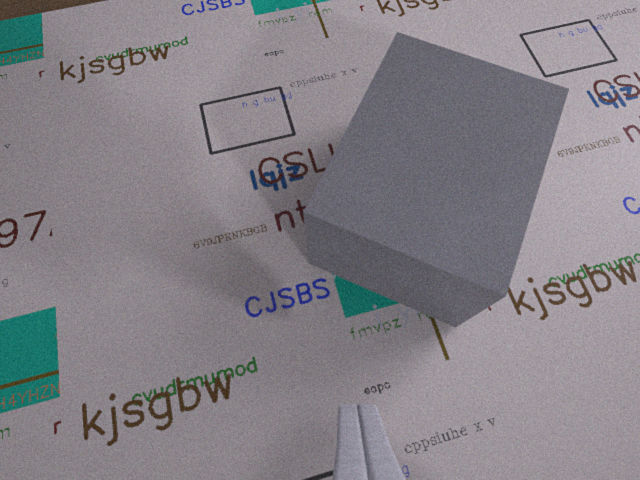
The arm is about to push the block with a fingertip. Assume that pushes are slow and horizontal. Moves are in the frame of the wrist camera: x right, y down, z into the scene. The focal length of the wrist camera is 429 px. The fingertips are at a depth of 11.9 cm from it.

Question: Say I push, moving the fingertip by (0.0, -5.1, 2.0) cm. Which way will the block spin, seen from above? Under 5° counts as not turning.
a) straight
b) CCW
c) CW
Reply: c
